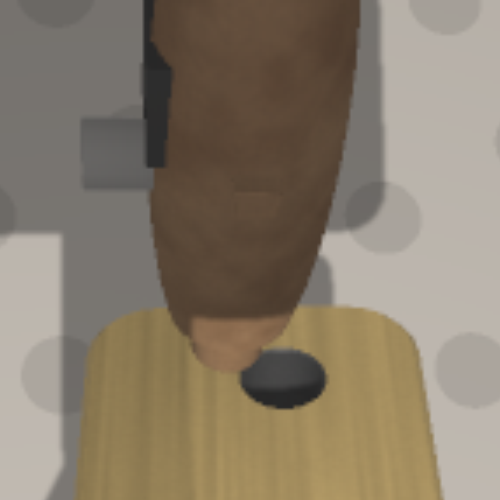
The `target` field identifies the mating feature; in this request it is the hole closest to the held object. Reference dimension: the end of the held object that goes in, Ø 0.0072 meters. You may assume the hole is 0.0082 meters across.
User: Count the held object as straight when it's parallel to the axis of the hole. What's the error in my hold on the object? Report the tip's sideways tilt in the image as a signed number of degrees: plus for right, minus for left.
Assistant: -4.2°
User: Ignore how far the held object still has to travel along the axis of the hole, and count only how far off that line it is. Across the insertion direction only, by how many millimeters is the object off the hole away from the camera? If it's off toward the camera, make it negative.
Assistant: +3.3 mm
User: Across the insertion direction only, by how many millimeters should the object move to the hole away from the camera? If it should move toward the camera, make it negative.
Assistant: -3.3 mm
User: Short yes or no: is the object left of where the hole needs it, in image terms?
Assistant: Yes
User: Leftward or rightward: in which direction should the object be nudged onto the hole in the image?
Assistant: Rightward
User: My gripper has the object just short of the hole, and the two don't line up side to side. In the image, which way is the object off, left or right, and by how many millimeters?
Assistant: Left, 5.7 mm
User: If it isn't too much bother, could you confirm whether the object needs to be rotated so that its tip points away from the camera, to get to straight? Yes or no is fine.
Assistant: No
